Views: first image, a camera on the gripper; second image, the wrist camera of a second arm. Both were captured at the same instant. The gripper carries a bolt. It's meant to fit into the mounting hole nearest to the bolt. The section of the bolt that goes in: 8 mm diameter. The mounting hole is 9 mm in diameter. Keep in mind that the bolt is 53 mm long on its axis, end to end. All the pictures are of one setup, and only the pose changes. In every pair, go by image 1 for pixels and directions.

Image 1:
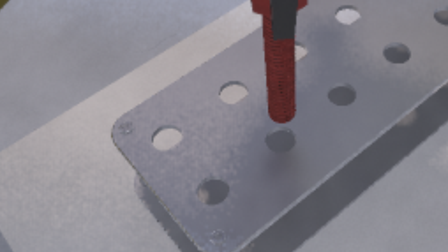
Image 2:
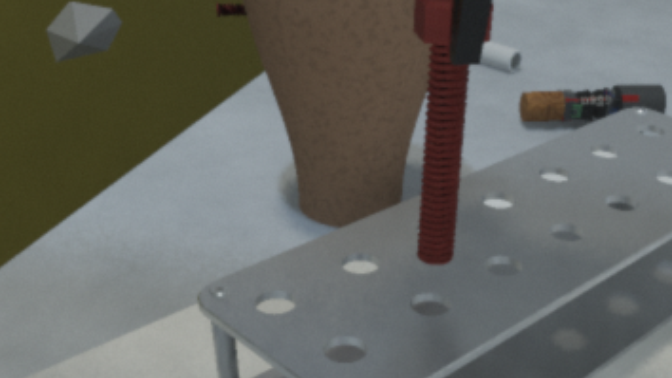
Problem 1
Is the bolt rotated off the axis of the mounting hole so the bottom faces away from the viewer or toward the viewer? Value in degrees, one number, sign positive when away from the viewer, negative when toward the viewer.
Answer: -1
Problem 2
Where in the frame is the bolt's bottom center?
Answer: (282, 112)
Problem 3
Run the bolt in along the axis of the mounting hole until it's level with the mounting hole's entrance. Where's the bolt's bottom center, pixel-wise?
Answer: (283, 132)
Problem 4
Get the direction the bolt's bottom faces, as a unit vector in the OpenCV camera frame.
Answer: [-0.01, 0.64, 0.77]
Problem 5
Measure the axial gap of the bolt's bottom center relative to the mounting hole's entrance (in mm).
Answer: 10.7

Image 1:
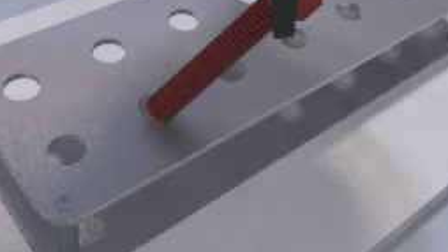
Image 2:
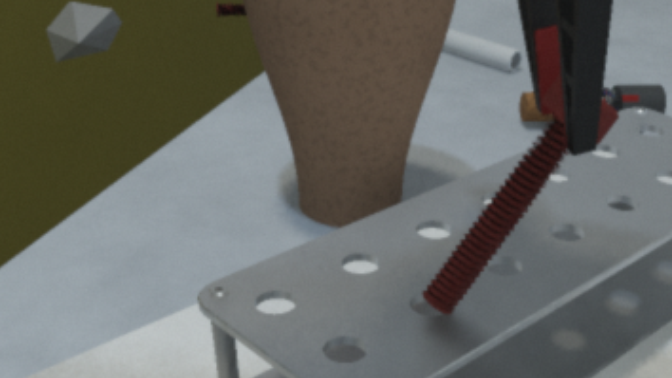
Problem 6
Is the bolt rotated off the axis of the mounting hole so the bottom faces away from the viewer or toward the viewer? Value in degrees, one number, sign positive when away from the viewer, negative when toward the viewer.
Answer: -9
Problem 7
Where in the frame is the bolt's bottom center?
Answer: (157, 110)
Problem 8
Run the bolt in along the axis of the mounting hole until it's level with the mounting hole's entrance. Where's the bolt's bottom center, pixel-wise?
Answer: (157, 115)
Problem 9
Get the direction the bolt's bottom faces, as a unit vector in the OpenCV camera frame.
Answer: [-0.71, 0.59, 0.39]
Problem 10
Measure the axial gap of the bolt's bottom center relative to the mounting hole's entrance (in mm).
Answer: 2.2
